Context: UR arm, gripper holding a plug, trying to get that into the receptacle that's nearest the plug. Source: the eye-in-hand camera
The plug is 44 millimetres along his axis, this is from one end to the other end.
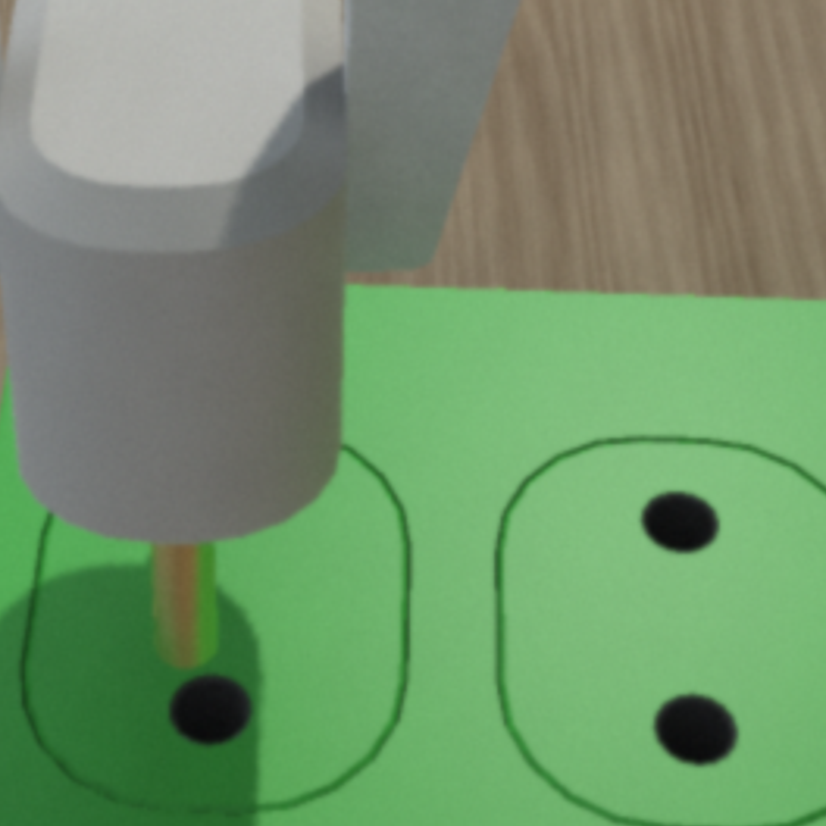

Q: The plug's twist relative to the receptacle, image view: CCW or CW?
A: CCW
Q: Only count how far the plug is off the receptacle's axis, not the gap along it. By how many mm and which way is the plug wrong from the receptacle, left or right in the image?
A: 2.0 mm left
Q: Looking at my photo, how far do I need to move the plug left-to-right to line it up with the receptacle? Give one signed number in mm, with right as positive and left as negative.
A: +2.0 mm
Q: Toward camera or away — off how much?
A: 0.7 mm toward the camera.
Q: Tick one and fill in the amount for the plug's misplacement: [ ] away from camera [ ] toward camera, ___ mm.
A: Toward camera, 0.7 mm
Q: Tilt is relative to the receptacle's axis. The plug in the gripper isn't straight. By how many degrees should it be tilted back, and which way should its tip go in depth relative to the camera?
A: 10°, tip away from the camera
